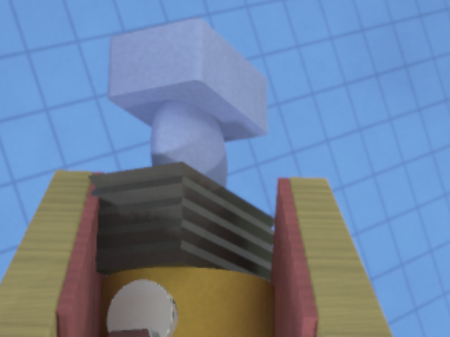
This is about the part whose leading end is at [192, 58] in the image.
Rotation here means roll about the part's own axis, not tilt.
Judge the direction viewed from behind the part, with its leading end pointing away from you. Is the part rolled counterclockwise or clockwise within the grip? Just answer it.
counterclockwise

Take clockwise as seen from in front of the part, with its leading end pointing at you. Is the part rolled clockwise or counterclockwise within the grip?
clockwise

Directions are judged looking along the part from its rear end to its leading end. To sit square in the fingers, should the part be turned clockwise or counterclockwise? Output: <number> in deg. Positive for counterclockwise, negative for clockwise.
-28

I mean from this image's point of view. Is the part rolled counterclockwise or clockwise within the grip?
counterclockwise
